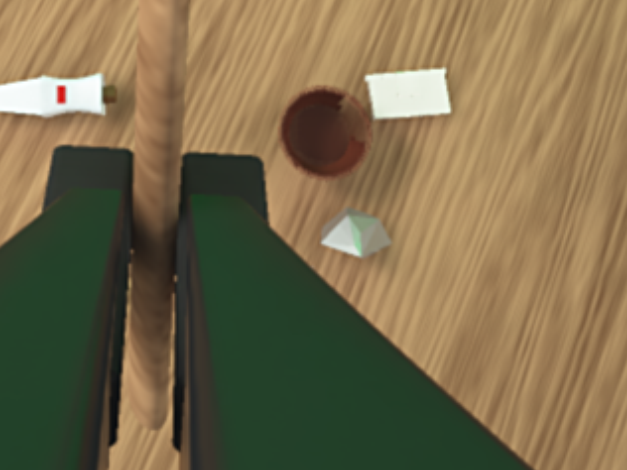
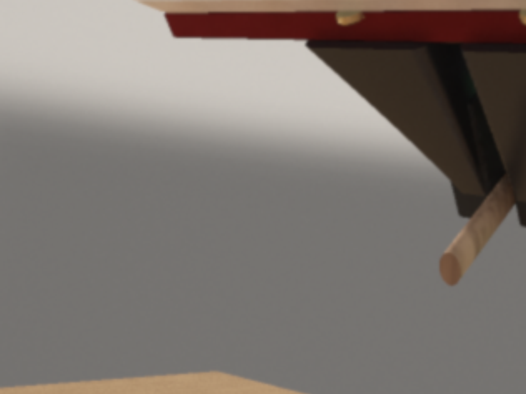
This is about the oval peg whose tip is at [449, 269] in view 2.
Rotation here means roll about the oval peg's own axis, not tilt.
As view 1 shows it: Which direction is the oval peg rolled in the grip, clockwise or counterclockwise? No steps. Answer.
counterclockwise
